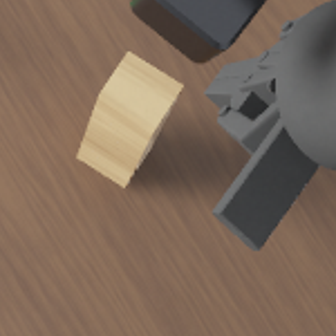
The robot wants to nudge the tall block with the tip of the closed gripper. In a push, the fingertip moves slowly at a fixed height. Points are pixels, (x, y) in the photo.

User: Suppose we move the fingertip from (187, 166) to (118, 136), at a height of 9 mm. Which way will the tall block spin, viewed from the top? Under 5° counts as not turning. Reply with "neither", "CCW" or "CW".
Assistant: CCW
